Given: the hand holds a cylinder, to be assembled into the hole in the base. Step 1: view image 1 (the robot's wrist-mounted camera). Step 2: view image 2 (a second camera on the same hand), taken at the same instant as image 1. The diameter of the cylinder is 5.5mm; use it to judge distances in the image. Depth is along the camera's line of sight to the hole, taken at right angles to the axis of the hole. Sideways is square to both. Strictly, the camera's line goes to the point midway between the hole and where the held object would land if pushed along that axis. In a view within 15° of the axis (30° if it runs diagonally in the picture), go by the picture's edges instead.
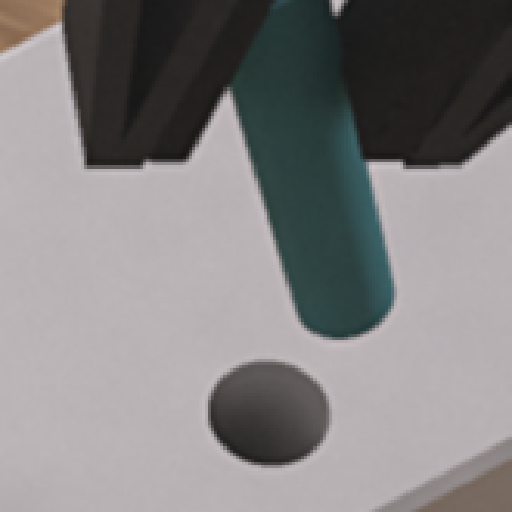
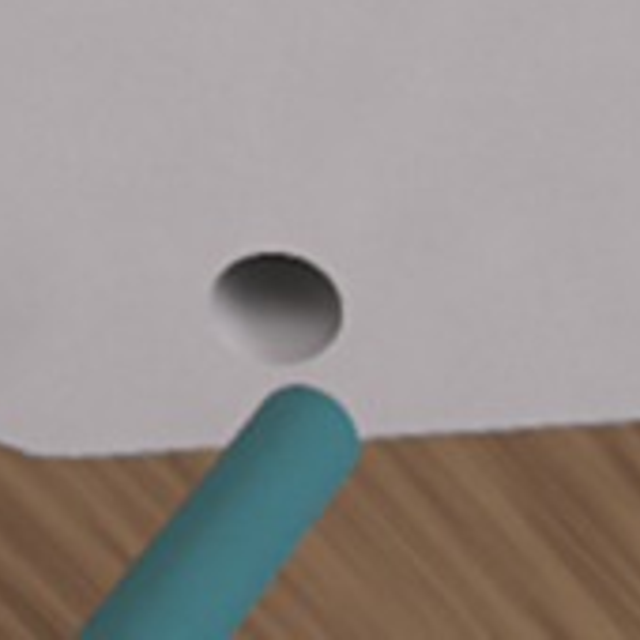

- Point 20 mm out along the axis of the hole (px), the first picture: (344, 259)
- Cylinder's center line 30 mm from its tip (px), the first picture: (273, 24)
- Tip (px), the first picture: (344, 297)
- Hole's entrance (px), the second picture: (275, 309)
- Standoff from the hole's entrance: 12.1 mm
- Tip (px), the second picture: (307, 434)
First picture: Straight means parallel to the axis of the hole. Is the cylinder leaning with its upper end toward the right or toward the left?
Its upper end is leaning toward the left.
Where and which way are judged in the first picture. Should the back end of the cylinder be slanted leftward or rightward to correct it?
It should be slanted rightward.
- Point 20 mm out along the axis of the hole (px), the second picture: (248, 546)
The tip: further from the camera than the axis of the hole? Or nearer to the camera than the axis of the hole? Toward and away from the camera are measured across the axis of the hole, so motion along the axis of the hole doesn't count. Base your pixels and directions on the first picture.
Further
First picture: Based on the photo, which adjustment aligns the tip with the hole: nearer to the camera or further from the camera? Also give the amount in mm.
Nearer, 2.4 mm
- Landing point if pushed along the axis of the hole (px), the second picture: (320, 297)
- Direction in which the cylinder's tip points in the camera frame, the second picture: [0.42, -0.26, 0.87]
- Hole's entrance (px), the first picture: (268, 413)
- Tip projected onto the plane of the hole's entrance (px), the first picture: (298, 387)
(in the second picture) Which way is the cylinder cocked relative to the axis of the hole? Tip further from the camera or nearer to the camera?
Further
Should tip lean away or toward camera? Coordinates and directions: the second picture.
toward
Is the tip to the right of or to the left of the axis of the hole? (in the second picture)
Right
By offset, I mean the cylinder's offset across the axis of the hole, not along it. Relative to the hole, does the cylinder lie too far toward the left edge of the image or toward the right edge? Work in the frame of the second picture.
It lies too far toward the right edge.
